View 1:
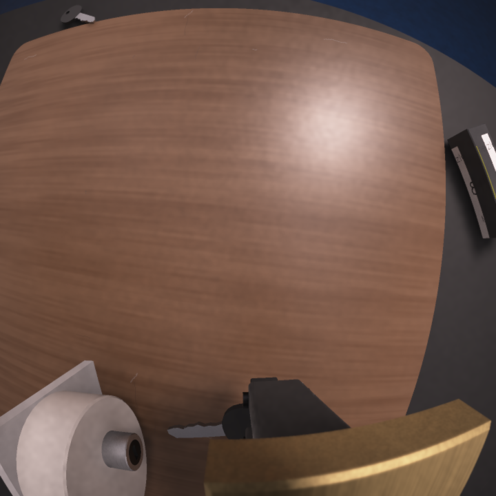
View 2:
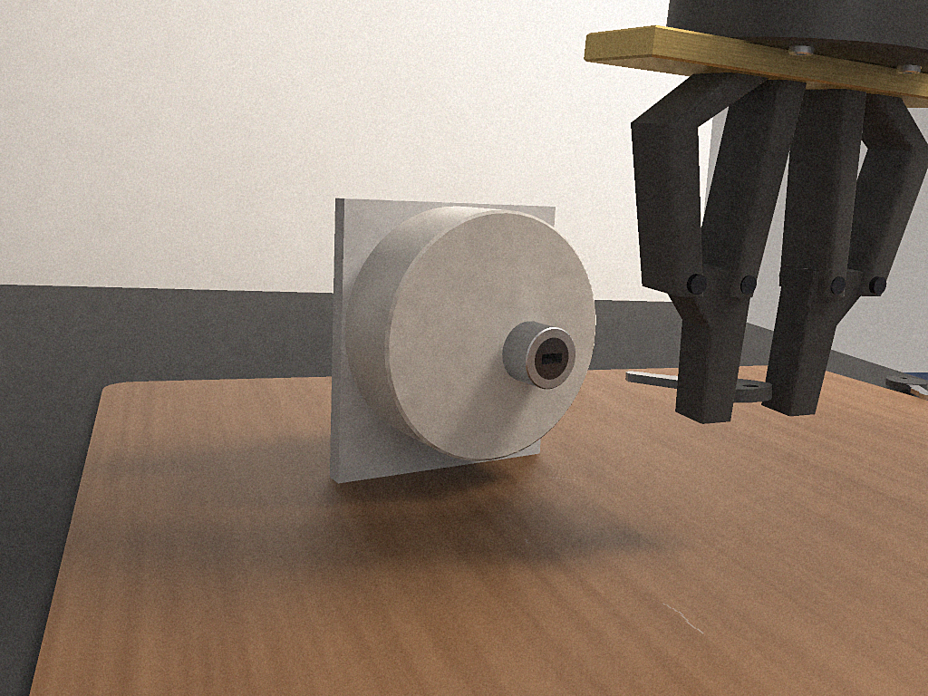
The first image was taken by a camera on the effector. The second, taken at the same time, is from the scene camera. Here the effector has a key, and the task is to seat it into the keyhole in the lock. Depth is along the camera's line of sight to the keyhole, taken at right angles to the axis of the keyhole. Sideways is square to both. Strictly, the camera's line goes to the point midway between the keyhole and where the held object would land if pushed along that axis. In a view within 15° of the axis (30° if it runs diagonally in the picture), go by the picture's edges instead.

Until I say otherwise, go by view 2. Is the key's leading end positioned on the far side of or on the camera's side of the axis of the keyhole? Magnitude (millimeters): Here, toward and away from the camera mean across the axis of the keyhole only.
13.4 mm to the far side
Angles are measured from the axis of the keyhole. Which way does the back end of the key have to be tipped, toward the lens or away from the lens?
Toward the lens
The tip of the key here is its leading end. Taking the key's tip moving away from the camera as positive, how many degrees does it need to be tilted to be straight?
5.4°
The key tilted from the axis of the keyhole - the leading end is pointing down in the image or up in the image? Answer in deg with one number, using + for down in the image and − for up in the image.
6.5
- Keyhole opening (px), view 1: (135, 452)
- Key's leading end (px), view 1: (168, 430)
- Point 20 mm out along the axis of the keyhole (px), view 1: (176, 455)
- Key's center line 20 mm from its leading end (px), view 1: (213, 428)
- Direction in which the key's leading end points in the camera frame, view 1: [-0.97, 0.23, 0.13]
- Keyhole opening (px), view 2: (551, 358)
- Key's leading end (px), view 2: (627, 375)
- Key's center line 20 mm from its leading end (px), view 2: (684, 383)
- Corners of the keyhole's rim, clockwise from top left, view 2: (542, 354), (562, 352), (561, 362), (541, 364)
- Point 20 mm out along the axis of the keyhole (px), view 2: (595, 371)
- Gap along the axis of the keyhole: 19.1 mm
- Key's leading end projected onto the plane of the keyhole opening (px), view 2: (585, 363)
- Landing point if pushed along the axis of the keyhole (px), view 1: (129, 427)
